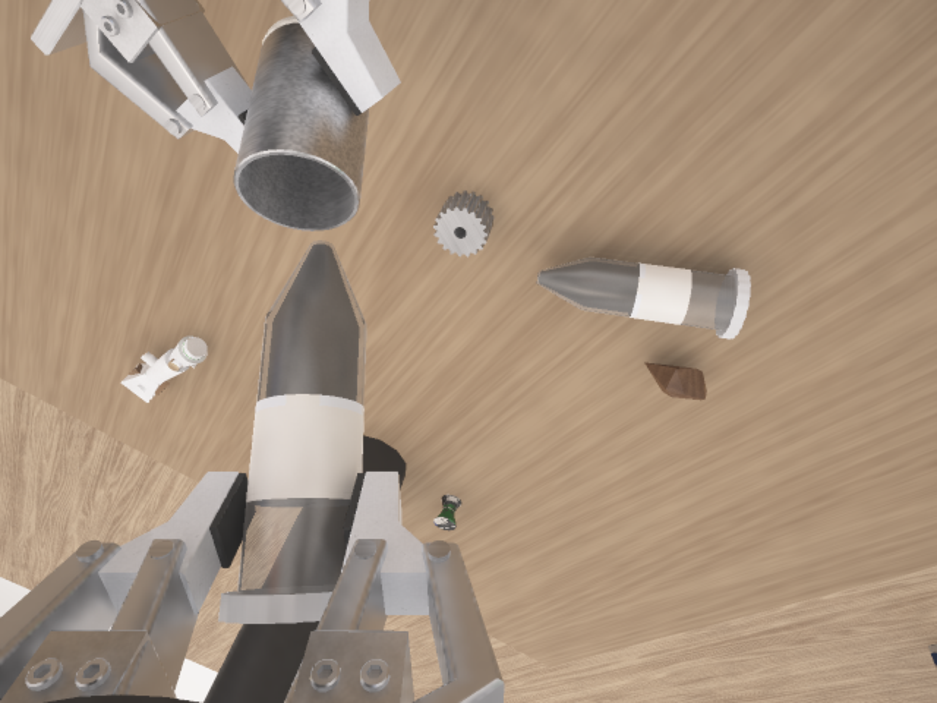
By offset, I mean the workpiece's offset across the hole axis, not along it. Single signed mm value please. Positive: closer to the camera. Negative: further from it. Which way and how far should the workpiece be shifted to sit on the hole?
19.1

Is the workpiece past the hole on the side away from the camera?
Yes

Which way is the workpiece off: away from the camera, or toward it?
away

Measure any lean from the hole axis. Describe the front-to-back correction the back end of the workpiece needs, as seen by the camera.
Leaning toward the camera

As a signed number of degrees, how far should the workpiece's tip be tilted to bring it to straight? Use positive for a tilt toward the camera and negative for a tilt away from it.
-3°

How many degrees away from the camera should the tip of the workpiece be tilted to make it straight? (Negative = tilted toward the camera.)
3°

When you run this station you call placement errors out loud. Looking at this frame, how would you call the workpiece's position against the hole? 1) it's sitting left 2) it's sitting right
2

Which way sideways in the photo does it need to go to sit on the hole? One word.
left

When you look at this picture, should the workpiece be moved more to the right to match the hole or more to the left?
left

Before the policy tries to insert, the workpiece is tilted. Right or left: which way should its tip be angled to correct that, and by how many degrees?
Right, 3 degrees

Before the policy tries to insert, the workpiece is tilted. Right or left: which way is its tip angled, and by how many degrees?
Left, 3 degrees

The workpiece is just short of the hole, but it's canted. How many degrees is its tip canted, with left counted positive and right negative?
+3°
